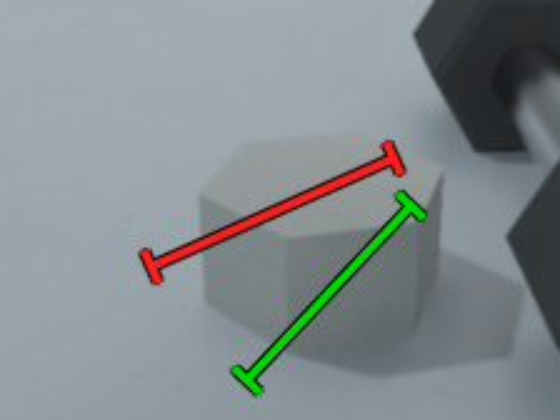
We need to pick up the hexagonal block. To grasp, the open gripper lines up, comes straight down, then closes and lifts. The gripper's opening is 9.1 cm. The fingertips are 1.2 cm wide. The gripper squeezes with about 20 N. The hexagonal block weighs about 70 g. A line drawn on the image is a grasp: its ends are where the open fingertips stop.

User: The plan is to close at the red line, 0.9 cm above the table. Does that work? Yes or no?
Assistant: No
